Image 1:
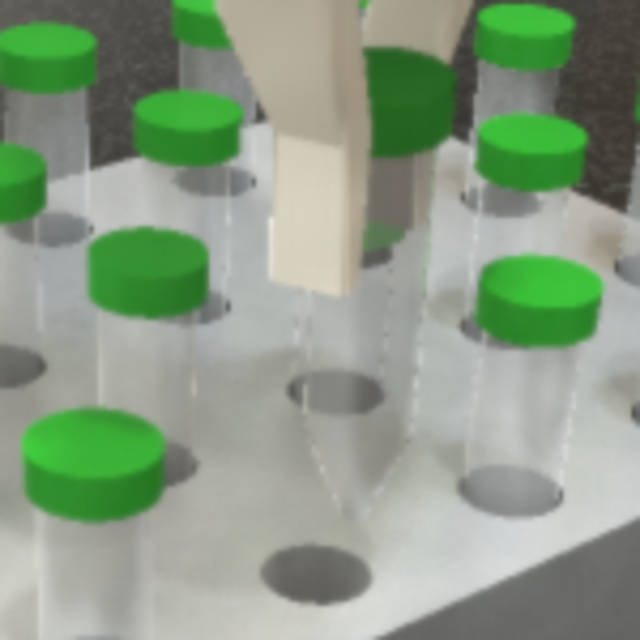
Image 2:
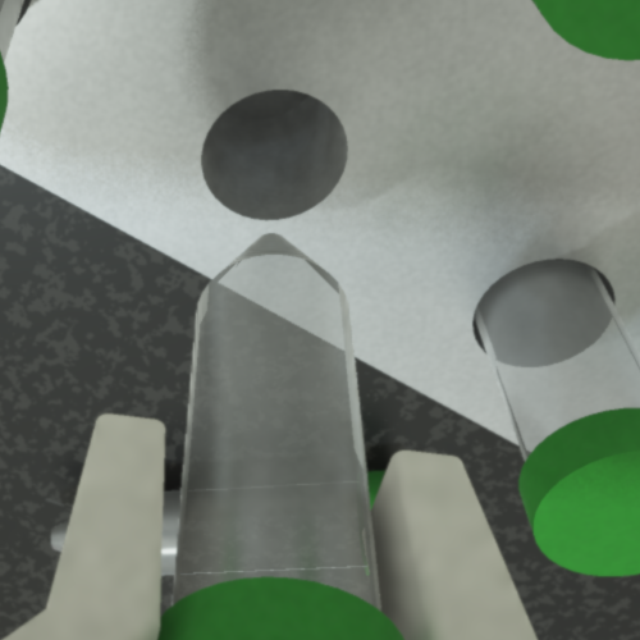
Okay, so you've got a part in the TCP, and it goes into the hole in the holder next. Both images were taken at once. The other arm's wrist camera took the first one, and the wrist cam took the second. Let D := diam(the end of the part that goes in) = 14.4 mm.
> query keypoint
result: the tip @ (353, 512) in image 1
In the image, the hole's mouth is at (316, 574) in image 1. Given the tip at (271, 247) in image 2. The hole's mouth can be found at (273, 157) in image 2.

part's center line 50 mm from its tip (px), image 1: (376, 151)
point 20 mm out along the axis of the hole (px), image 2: (286, 256)
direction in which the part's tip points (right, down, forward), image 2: [0.16, -0.63, 0.76]
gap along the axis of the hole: 11.2 mm
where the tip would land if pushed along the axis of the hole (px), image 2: (265, 194)
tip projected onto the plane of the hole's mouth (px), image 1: (347, 582)
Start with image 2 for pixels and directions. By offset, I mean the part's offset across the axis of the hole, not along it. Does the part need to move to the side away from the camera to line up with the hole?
No
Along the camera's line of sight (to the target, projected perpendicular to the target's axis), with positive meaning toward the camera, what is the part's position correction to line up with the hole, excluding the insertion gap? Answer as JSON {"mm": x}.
{"mm": 4.4}
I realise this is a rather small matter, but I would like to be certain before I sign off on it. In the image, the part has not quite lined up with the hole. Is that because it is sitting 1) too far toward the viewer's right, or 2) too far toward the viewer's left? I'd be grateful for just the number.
2
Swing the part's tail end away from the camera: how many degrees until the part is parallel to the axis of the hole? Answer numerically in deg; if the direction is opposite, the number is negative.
+1
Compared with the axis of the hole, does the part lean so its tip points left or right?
right
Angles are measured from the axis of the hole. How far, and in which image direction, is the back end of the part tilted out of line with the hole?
3° to the left
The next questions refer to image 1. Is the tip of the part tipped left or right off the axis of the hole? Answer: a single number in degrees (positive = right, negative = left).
+1
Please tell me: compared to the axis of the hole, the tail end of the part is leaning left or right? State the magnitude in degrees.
left, 1°
